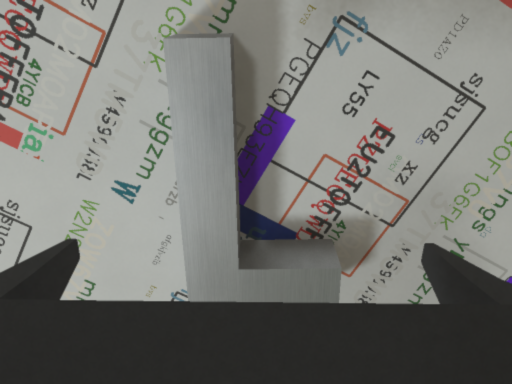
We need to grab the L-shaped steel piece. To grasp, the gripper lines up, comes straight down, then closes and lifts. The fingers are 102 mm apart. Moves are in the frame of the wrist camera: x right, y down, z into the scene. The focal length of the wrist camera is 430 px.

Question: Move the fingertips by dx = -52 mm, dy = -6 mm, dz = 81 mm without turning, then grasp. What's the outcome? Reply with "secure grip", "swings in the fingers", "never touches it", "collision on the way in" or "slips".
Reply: secure grip
